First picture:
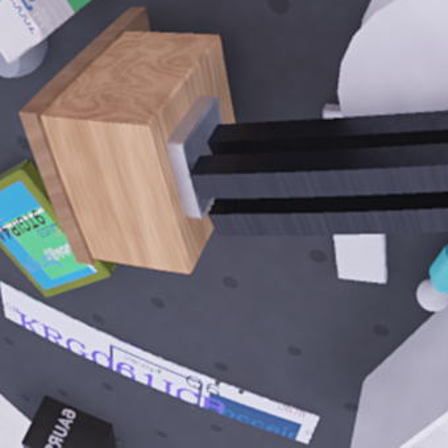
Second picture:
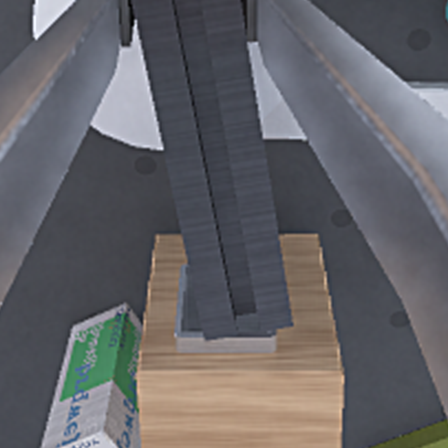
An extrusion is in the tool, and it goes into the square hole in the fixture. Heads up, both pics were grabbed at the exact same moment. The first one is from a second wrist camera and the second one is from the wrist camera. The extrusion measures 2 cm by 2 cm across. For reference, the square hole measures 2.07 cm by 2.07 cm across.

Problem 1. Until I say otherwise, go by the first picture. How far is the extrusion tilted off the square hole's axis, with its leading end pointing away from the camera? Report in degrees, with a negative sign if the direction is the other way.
+5
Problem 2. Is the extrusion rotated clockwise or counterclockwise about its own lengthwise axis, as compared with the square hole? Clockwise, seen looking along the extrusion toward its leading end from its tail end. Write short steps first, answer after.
Across its leading end, its midline runs from (203, 148) to (230, 208)
Matched to the square hole, that would run from (204, 147) to (229, 210)
So it's rolled about 4° counterclockwise
=> Counterclockwise
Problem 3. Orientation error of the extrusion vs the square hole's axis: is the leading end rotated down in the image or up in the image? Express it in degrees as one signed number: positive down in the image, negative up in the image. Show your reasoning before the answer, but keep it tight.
Leading end at (216, 179)
50 mm back along its center line: (406, 172)
If it were straight, that would be at (410, 194)
The difference has a component of 21.8 px up in the image
At about 4.22 px/mm, that's 21.8 / 4.22 = 5.2 mm
Its tail end leans asin(5.2 / 50) = 6° that way, so its leading end points down in the image
=> +6
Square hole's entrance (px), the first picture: (208, 156)
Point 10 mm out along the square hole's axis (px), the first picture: (244, 159)
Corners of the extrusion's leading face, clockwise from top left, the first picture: (217, 124), (241, 183), (217, 235), (188, 175)
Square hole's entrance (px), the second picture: (226, 297)
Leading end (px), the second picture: (245, 299)
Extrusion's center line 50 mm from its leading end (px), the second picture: (210, 115)
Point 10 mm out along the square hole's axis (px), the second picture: (225, 264)
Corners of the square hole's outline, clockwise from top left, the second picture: (185, 267), (266, 266), (271, 332), (180, 332)
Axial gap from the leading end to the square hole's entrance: 2.5 mm
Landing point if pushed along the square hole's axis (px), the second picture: (245, 308)
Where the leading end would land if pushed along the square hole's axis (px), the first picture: (207, 178)
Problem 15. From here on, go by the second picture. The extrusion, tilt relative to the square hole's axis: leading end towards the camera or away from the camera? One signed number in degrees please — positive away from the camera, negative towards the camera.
0
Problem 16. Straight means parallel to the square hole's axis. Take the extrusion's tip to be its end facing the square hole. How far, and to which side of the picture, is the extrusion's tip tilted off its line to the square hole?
8° to the right
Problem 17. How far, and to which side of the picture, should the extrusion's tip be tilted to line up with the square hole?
8° to the left
